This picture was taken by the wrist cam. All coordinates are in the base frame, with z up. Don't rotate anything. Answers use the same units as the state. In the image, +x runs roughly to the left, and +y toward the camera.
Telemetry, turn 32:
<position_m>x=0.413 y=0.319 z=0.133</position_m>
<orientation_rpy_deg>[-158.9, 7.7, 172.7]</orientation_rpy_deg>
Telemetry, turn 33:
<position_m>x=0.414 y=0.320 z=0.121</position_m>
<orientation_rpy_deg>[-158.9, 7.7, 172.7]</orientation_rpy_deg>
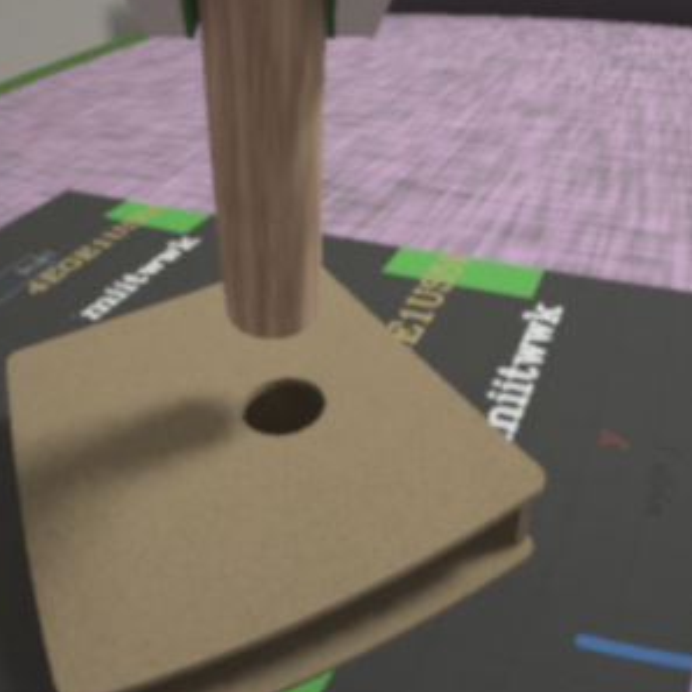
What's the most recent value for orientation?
[-158.9, 7.7, 172.7]
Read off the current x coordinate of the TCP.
0.414 m
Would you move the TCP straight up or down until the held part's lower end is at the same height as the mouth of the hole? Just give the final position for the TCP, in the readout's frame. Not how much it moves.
x=0.414 y=0.320 z=0.093
